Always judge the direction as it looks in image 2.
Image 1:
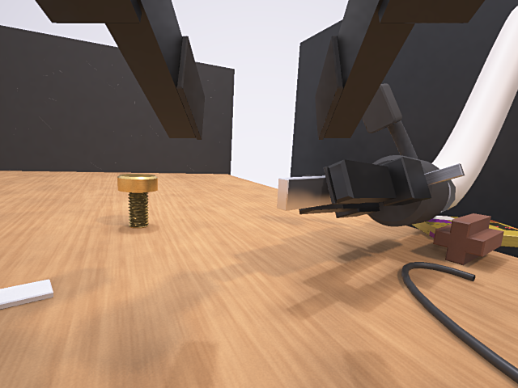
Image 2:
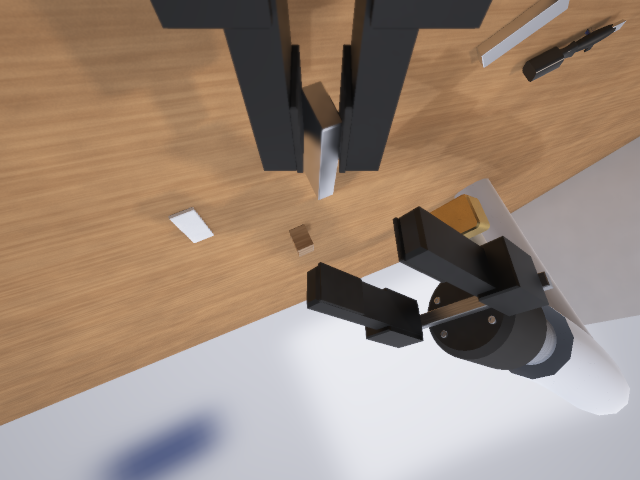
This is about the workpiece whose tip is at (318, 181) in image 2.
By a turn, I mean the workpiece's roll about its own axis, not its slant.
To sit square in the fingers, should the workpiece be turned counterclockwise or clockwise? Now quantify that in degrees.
Clockwise, 24 deg

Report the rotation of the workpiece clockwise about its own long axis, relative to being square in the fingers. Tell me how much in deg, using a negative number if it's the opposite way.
-24
